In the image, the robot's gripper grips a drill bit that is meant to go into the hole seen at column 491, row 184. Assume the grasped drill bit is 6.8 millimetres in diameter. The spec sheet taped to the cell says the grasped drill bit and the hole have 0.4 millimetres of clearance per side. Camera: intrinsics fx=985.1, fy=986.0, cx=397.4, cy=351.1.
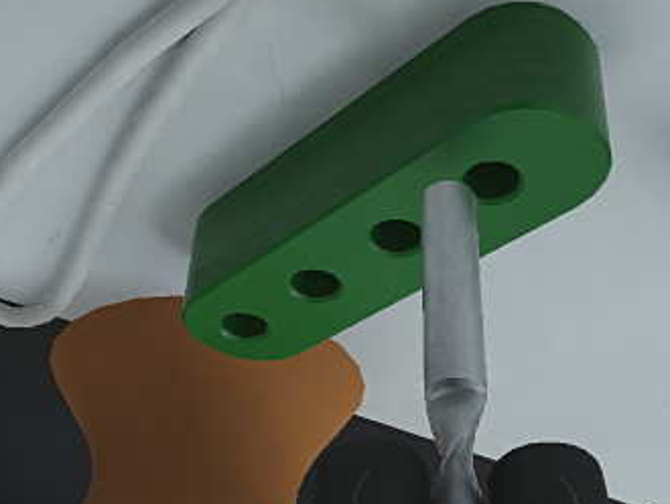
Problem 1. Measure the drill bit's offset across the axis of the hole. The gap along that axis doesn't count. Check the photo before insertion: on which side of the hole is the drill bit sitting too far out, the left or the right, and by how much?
The left, 5.6 mm
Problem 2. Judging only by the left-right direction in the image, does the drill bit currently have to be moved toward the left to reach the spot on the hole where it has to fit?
No
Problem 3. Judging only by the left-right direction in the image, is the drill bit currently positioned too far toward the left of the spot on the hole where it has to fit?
Yes
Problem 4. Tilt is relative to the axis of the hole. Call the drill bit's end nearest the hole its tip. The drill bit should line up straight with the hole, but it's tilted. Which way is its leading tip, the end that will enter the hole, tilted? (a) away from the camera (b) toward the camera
a
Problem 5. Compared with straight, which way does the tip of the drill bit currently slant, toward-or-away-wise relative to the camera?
Away from the camera
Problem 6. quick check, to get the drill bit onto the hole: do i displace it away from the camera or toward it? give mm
away from the camera, 4.8 mm
